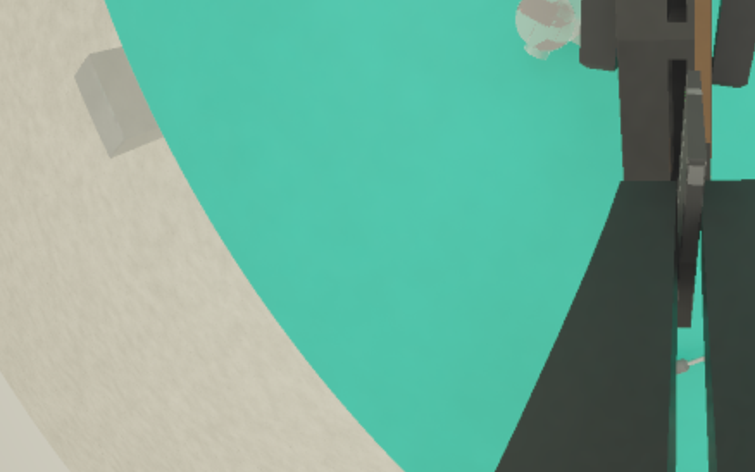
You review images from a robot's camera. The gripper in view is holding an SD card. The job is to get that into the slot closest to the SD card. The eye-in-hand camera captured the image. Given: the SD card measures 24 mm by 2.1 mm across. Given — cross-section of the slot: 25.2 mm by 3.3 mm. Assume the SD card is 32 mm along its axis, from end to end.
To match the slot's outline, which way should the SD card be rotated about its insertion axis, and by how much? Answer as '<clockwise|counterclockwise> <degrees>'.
counterclockwise 5
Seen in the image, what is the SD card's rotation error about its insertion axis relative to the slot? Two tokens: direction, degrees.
clockwise 5
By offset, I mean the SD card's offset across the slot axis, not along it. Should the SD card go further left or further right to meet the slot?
left
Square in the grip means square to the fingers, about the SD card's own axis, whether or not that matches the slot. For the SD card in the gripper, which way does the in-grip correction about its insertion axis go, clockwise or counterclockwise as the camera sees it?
counterclockwise
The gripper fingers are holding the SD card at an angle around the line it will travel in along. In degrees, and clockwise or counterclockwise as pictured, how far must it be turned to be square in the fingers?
5 degrees, counterclockwise
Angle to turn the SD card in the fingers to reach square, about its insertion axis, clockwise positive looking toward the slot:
-5°
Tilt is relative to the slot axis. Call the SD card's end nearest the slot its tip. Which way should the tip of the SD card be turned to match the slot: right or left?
Right
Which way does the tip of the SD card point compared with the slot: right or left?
Left
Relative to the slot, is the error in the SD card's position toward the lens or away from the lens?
Toward the lens
